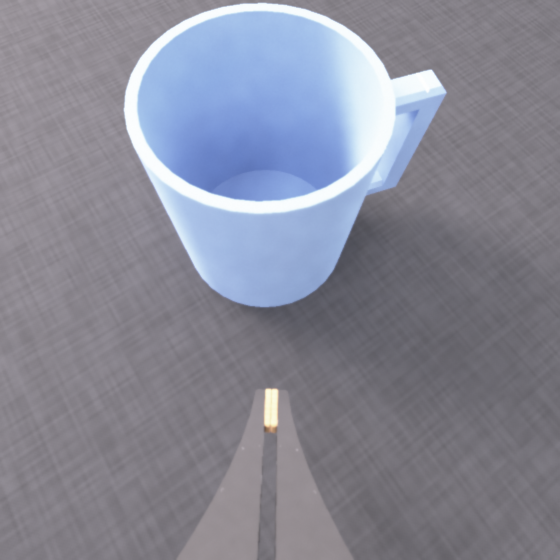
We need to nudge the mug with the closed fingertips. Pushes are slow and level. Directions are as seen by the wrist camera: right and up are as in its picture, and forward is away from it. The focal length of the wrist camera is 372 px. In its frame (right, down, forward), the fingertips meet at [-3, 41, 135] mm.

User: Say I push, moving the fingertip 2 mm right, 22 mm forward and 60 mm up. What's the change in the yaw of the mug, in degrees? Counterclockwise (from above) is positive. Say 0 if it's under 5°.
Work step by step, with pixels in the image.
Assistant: The push goes from [271, 392] to [276, 234].
In the image, it goes mostly up.
The center of mass is at [276, 188].
The push's line passes through the center of mass.
Pushing up, through the center of mass, slides it with almost no turn.
Answer: 0
